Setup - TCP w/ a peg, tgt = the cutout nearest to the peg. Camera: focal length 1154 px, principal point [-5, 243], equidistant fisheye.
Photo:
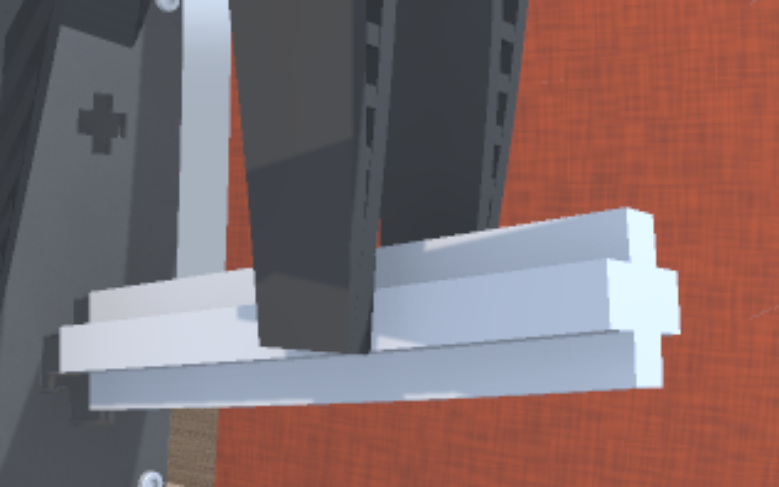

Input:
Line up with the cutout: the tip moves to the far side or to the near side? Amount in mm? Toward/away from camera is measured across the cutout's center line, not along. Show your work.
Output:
Tip at [106, 351], cutout at [94, 362]
Gap along the axis ≈ 3.0 mm
Pushed straight in, it lands at [97, 349]
Its miss has a component of 1.4 px to the far side
Scale that way ≈ 3.88 px/mm
Offset = 1.4 / 3.88 = 0.4 mm
Final answer: 0.4 mm to the near side
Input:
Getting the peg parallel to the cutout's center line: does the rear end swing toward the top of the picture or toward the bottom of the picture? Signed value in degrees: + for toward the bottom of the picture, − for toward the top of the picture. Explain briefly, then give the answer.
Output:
Tip at [106, 351]
50 mm back along its center line: [292, 335]
If it were straight, that would be at [287, 380]
The difference has a component of 45.3 px toward the top of the picture
At about 5.96 px/mm, that's 45.3 / 5.96 = 7.6 mm
Its rear end leans asin(7.6 / 50) = 9° that way, so its tip points toward the bottom of the picture
Final answer: 9
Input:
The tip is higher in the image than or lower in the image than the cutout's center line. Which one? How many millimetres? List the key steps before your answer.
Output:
Tip at [106, 351], cutout at [94, 362]
Gap along the axis ≈ 3.0 mm
Pushed straight in, it lands at [97, 349]
Its miss has a component of 13.0 px toward the top of the picture
Scale that way ≈ 4.92 px/mm
Offset = 13.0 / 4.92 = 2.6 mm
Final answer: 2.6 mm higher
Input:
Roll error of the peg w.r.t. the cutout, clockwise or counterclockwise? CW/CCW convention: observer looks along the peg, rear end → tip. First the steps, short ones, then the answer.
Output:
Across its tip, its midline runs from [106, 293] to [107, 409]
Matched to the cutout, that would run from [103, 293] to [109, 409]
So it's rolled about 4° clockwise
Final answer: clockwise
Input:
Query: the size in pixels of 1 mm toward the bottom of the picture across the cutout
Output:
4.9
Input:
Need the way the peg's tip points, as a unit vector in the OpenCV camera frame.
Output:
[-0.55, 0.13, 0.83]
